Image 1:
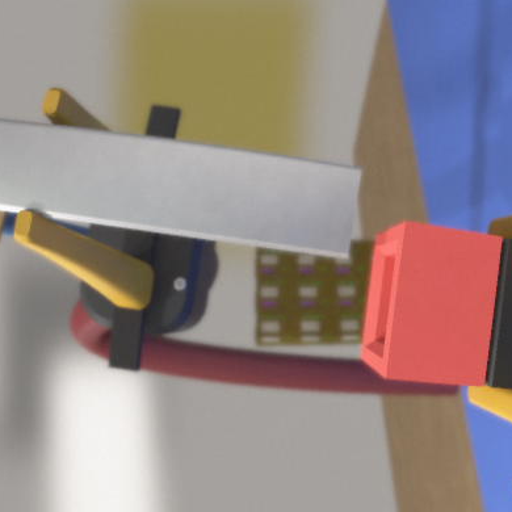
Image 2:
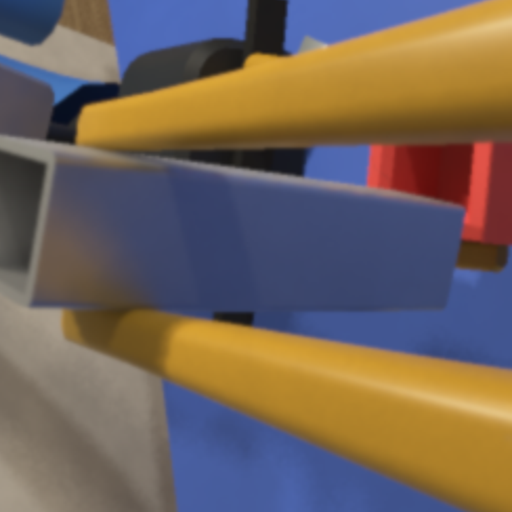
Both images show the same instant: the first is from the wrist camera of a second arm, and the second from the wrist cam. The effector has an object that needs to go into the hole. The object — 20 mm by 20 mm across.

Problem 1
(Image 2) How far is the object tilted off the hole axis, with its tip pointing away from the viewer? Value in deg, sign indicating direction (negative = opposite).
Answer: 0

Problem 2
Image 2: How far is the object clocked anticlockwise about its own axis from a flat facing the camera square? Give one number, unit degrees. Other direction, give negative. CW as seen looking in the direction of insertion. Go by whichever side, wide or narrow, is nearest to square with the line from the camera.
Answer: -9

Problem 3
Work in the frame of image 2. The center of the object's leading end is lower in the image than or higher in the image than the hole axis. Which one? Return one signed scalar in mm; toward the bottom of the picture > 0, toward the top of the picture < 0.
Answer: 18

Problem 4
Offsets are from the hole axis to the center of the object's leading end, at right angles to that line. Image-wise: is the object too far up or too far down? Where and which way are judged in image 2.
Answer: Too far down

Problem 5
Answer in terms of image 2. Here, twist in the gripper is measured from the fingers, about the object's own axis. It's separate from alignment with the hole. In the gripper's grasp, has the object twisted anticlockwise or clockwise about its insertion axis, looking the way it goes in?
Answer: Clockwise

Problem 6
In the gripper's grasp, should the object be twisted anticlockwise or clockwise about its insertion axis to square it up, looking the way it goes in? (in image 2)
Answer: Anticlockwise

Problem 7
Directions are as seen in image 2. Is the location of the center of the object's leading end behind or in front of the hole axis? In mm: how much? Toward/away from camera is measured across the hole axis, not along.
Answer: 6 mm in front

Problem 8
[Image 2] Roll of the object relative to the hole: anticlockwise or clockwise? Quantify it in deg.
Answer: 6° clockwise

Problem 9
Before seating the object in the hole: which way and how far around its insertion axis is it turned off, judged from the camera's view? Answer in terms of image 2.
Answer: clockwise 6°

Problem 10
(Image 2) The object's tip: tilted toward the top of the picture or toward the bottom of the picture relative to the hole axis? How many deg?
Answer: 0°
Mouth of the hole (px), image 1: [379, 297]
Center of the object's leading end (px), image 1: [349, 213]
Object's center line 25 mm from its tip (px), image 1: [242, 197]
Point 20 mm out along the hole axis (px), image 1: [289, 285]
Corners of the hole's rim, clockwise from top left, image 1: [377, 254], [394, 249], [382, 348], [366, 339]
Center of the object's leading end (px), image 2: [415, 248]
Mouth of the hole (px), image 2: [426, 158]
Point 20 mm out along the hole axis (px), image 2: [367, 146]
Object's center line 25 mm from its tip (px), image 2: [333, 243]
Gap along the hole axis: 8 mm
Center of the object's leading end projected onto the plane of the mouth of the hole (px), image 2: [438, 250]
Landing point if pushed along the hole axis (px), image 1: [385, 219]
